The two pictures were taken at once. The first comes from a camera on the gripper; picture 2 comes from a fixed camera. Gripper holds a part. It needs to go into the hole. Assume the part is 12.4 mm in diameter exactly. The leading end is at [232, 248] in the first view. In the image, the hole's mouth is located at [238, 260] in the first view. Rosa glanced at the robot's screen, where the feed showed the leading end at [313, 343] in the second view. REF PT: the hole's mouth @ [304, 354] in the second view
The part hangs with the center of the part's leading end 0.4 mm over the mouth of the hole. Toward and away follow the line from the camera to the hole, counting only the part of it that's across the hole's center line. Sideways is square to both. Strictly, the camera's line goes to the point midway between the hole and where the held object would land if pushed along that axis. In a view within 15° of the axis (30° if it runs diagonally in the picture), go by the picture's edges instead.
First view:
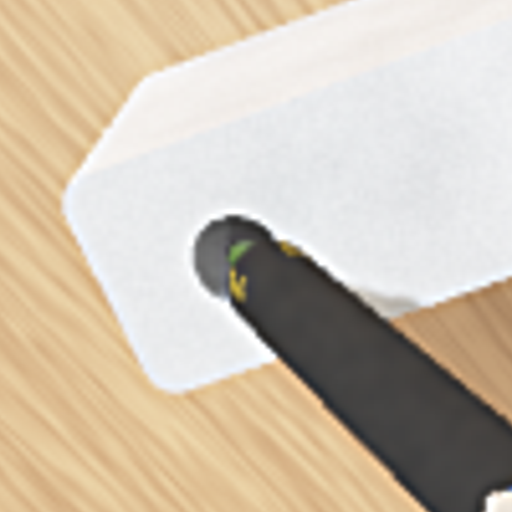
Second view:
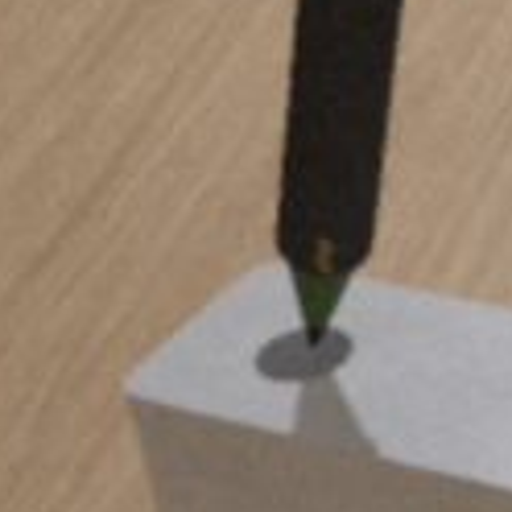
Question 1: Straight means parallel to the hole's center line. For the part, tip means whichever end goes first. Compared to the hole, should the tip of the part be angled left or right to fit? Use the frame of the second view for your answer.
Right.

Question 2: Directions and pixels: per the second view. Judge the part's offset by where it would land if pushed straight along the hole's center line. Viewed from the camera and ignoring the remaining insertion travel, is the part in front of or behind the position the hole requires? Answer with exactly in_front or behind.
behind

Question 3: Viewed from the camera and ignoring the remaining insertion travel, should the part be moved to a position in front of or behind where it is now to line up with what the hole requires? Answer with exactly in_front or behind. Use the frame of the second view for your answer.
in_front

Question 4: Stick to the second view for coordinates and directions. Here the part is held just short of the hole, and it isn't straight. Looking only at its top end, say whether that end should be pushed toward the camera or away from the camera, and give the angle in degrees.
Away from the camera, 18.5°

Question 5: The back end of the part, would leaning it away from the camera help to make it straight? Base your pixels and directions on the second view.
Yes
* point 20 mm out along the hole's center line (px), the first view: [222, 307]
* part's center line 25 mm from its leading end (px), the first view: [284, 296]
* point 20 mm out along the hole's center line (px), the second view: [276, 224]
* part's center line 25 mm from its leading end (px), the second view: [327, 213]
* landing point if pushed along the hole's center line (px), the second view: [313, 345]
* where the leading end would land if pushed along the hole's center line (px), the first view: [232, 247]

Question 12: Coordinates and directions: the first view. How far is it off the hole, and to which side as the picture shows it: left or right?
1.3 mm to the left

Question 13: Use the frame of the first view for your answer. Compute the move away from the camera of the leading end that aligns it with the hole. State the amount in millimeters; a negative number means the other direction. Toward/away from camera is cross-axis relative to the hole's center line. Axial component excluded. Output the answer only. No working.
1.5

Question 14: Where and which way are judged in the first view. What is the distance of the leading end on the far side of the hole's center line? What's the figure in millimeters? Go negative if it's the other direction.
-1.5
